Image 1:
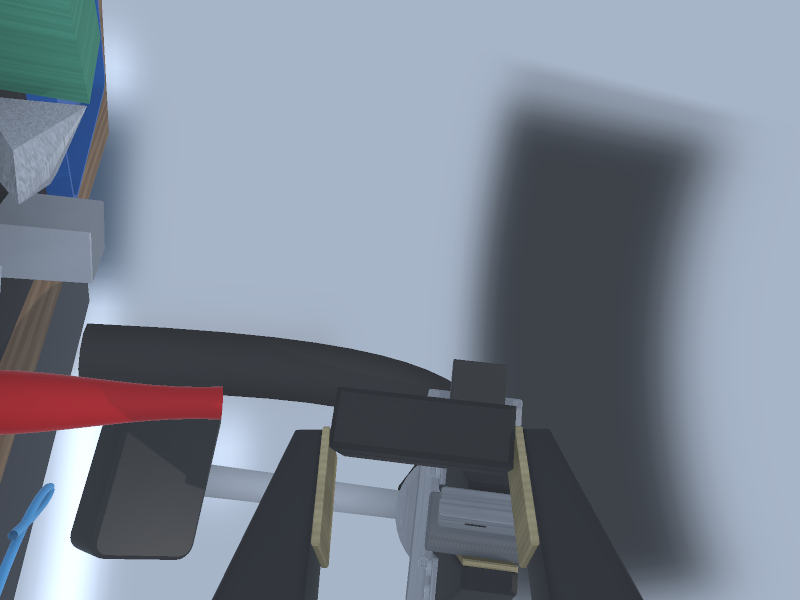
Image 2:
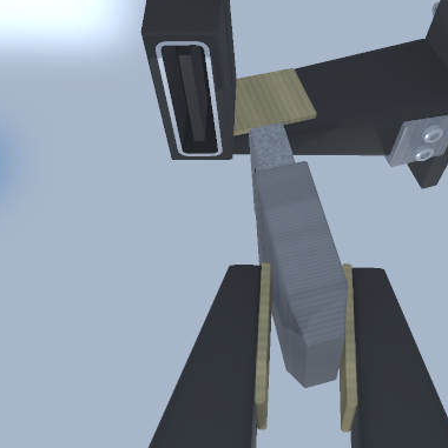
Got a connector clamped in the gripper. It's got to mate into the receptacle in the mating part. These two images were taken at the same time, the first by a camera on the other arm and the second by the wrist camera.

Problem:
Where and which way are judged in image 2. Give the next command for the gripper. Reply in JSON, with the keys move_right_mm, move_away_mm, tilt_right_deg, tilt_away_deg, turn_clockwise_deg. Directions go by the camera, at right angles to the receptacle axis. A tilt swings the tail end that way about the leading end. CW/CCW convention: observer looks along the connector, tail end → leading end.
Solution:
{"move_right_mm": -15.7, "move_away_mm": -20.2, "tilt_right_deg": -14, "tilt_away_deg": 2, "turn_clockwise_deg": 0}
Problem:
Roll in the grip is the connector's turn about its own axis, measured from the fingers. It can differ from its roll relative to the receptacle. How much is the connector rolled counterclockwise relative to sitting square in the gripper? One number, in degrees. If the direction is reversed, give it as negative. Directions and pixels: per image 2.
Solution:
0
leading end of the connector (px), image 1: [508, 508]
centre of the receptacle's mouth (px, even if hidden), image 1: [424, 439]
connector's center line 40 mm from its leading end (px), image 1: [489, 543]
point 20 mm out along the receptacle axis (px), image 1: [426, 447]
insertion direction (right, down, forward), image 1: [-0.06, -0.35, -0.94]
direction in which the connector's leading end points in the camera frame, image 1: [-0.02, -0.56, -0.83]
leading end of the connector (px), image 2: [267, 170]
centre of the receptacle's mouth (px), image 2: [192, 104]
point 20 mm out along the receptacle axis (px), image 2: [183, 197]
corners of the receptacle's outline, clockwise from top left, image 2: [159, 44], [203, 44], [218, 153], [182, 153]
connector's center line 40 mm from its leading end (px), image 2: [320, 354]
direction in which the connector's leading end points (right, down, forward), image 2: [-0.25, -0.76, 0.60]
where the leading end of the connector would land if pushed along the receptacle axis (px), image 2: [267, 166]
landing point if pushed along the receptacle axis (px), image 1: [509, 508]
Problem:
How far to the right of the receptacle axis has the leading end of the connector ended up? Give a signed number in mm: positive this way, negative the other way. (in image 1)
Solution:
19.7
